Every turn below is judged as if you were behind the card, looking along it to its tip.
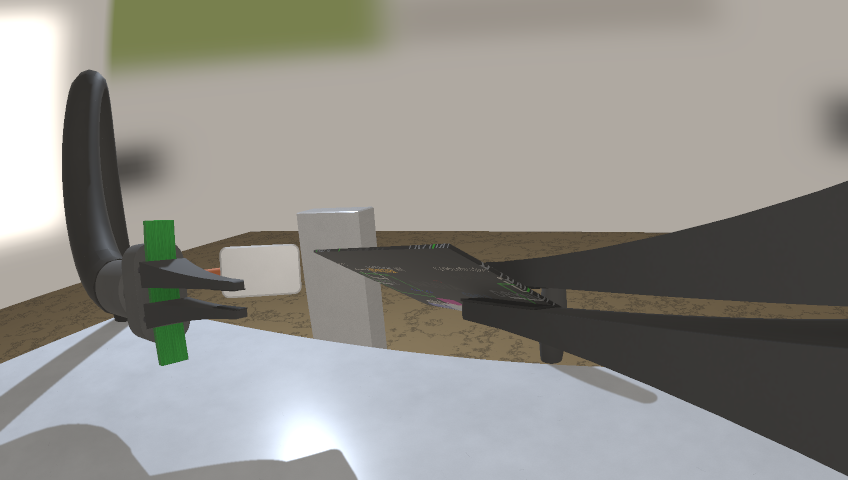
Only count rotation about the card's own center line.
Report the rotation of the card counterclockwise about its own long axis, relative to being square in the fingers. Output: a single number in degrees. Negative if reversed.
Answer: -22
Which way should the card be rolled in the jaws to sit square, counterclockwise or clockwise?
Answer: Counterclockwise
